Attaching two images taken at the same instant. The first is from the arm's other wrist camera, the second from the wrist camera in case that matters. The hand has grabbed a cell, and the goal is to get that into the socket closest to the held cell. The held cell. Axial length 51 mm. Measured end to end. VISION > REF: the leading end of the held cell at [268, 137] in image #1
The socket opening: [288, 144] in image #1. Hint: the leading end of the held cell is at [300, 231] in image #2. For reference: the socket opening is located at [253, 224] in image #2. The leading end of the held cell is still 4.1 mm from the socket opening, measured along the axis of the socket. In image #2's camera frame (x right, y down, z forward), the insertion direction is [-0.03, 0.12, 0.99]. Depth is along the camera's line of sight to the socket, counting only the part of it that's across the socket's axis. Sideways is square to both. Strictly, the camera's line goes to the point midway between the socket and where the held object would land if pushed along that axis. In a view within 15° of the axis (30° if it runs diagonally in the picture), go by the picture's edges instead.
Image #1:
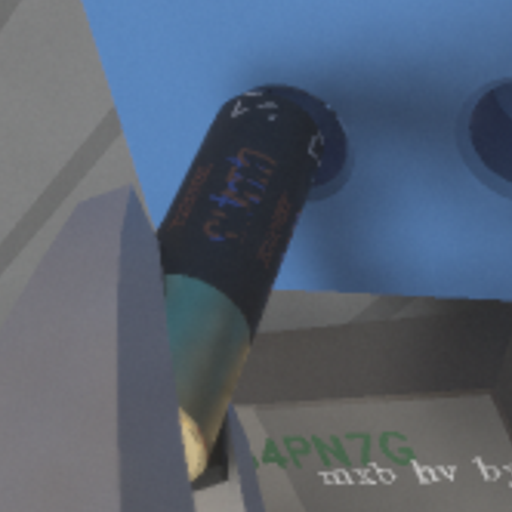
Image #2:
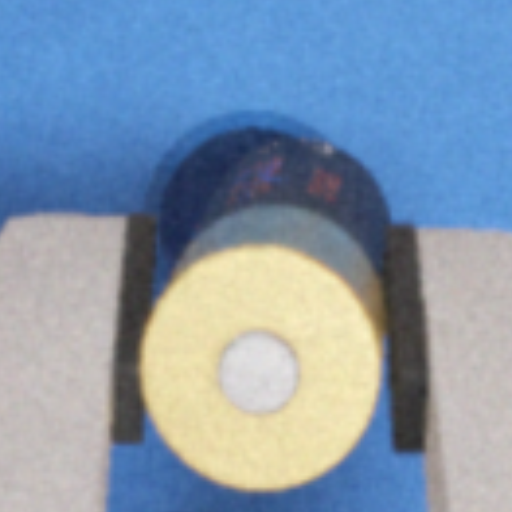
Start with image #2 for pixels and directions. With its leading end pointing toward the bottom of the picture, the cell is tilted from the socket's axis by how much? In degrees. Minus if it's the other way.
-4

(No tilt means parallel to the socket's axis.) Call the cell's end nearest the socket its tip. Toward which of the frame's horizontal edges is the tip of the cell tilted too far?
Toward the top edge

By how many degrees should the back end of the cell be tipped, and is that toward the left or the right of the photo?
5°, toward the right.

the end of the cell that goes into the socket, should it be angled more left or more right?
left
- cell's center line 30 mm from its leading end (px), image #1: [197, 298]
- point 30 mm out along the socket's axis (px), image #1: [196, 285]
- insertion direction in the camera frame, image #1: [0.41, -0.47, 0.78]
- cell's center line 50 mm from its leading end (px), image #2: [259, 369]
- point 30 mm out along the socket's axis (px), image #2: [263, 262]
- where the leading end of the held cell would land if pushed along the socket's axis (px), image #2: [298, 226]
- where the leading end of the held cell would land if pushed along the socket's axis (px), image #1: [279, 121]

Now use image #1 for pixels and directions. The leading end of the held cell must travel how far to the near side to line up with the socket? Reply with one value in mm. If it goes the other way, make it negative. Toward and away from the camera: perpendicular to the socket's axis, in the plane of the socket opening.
-2.4

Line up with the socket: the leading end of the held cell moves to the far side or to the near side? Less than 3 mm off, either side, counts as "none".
none
